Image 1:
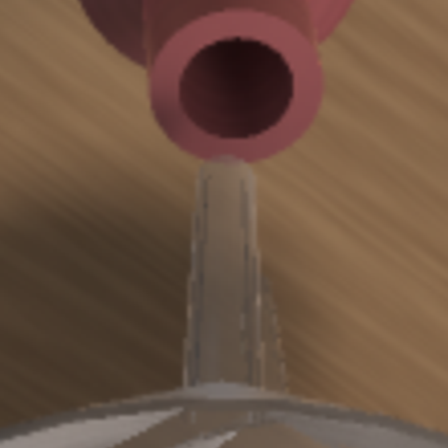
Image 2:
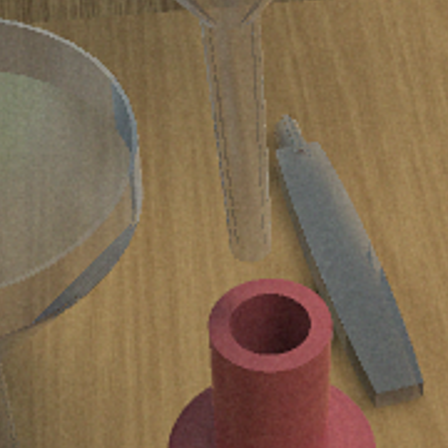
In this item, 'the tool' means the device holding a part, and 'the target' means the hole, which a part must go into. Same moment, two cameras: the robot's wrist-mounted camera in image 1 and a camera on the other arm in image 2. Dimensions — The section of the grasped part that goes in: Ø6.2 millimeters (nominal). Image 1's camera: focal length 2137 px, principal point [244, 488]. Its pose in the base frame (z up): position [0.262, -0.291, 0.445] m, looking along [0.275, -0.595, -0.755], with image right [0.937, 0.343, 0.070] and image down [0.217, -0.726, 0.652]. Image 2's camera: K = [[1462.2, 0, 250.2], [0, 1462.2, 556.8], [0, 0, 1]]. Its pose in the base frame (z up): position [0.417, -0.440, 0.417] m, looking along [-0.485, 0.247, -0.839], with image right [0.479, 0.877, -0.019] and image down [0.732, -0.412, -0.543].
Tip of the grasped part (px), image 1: [225, 180]
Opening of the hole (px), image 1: [236, 89]
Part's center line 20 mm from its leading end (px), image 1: [224, 318]
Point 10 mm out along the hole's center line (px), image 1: [244, 148]
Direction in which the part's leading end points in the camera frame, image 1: [0.00, -0.65, 0.76]
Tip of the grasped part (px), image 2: [251, 247]
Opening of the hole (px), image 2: [270, 324]
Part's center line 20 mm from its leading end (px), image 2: [238, 109]
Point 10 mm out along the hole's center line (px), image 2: [269, 268]
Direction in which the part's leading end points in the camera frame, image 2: [0.07, 0.58, 0.81]
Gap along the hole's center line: 13 mm
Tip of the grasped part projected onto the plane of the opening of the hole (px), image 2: [253, 322]
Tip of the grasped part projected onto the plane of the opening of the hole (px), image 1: [216, 101]
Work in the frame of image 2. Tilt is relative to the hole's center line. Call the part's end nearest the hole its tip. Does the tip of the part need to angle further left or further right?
Further left
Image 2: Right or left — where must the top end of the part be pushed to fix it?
It must be pushed to the right.
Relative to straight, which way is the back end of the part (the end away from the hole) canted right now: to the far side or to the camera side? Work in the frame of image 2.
Far side
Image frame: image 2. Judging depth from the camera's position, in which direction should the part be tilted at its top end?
Toward the camera's position
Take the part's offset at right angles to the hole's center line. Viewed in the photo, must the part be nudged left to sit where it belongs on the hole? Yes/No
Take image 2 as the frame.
No
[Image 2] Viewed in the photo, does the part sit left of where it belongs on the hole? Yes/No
Yes
